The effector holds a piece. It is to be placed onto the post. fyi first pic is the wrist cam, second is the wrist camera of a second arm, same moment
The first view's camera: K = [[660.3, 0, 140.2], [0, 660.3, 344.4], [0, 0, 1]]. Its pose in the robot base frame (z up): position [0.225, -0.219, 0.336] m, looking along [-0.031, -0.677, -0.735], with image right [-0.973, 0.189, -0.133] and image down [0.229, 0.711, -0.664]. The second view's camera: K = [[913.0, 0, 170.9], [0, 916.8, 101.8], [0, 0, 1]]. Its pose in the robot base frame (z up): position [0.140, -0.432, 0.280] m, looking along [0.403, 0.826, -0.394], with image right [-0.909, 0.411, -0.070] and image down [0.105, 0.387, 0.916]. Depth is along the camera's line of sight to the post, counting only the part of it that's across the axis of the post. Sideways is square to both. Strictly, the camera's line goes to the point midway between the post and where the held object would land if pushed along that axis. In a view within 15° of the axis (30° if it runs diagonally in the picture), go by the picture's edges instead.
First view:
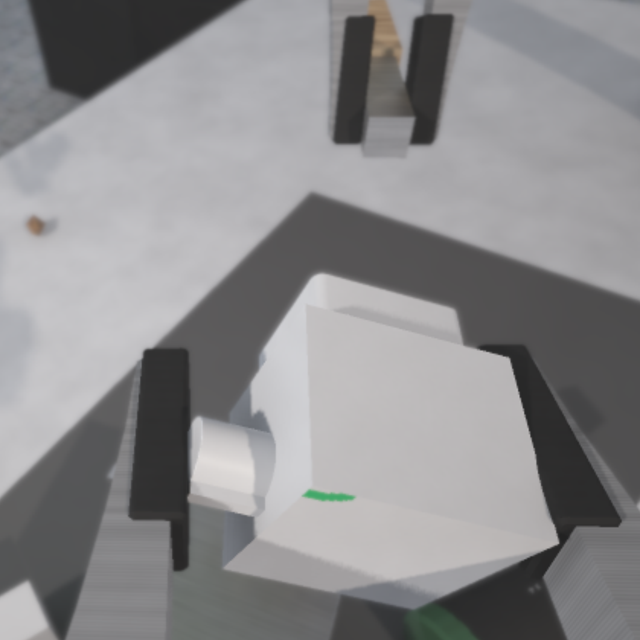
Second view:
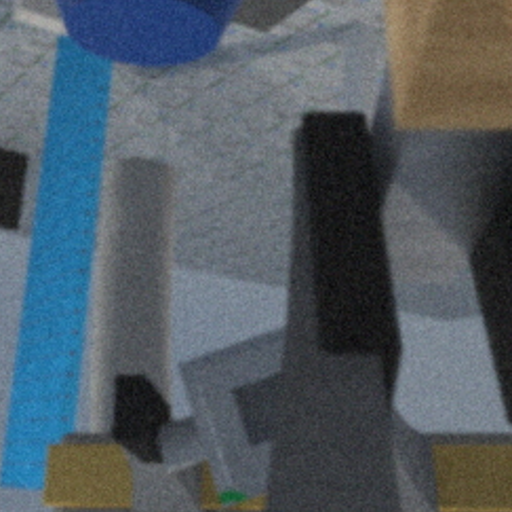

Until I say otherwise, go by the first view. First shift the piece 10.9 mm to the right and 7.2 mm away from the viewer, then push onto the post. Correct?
Not yet. Swing the piece's back end 9° toward the viewer, pivoting on its leading end. Twist it 19° anticlockwise, as seen from its back end. Then make that move, and guide it straight on.

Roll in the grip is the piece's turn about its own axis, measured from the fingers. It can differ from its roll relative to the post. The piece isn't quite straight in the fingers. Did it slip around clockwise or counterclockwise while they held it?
It slipped around clockwise, 18 degrees.

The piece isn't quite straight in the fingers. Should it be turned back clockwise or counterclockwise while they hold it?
It should be turned back counterclockwise, 18 degrees.

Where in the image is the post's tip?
(388, 138)

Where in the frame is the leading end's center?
(351, 335)

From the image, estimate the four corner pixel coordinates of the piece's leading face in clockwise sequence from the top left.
(315, 269), (461, 308), (380, 389), (256, 358)

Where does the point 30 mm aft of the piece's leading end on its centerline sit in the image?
(369, 541)

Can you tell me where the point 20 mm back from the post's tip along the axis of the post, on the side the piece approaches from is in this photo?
(398, 184)

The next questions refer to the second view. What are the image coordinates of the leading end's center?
(267, 408)

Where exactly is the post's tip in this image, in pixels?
(400, 238)

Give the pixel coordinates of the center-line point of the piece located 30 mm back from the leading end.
(268, 413)

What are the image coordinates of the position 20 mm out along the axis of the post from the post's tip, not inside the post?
(377, 297)

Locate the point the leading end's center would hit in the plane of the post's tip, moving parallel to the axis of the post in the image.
(281, 273)

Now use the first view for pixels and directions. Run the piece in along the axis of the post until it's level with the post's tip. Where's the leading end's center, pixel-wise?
(330, 121)
